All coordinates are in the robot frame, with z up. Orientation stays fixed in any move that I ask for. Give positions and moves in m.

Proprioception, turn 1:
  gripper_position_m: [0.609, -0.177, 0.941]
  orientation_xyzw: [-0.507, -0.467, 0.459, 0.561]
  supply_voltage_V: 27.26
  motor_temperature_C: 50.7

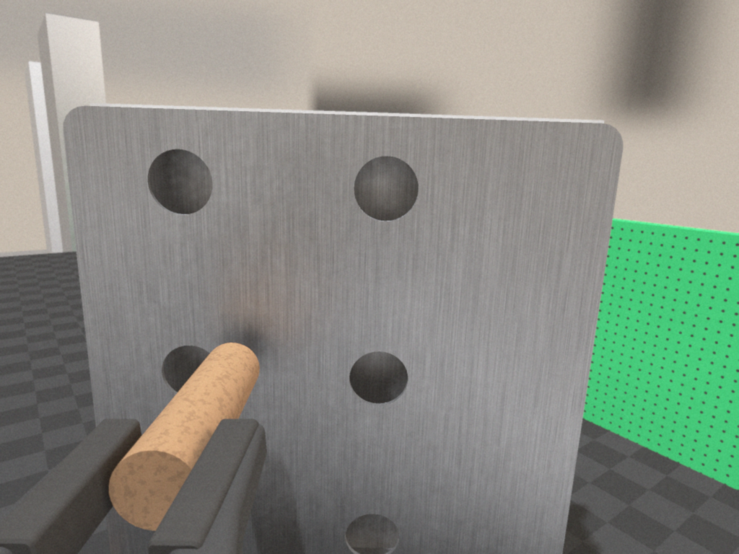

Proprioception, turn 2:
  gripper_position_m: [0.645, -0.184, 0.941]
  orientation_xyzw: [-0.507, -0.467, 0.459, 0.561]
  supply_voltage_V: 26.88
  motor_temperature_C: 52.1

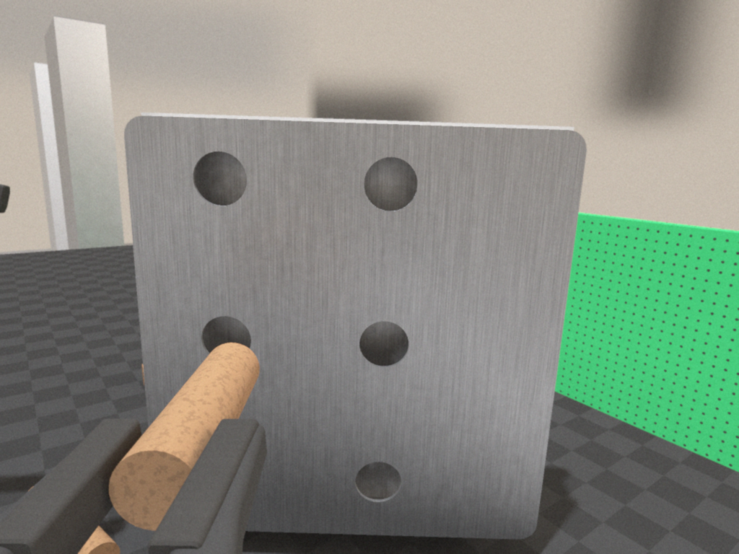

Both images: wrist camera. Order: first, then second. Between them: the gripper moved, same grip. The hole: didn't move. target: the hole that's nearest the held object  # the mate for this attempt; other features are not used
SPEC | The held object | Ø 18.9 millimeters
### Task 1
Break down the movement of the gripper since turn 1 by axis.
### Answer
[0.036, -0.007, 0.000]
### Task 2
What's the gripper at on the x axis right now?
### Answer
0.645 m
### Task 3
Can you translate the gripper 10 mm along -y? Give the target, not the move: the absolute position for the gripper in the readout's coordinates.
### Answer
[0.645, -0.194, 0.941]
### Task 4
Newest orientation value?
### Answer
[-0.507, -0.467, 0.459, 0.561]
